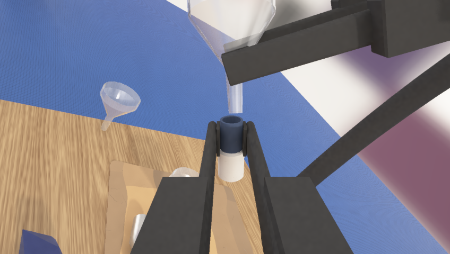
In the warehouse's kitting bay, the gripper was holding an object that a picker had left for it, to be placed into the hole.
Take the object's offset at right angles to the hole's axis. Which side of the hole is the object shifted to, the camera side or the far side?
The camera side, 2.6 mm.
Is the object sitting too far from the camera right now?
No
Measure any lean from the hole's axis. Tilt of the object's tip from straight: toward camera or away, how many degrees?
Toward, 24°
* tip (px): [235, 113]
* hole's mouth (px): [231, 119]
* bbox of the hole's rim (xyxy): [222, 116, 240, 123]
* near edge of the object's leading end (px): [235, 112]
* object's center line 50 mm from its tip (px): [231, 25]
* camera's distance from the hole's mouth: 15.8 cm
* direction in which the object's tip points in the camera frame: [0.04, 1.00, 0.01]
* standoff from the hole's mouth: 5.2 mm
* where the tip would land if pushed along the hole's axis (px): [235, 121]
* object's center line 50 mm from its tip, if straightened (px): [237, 18]
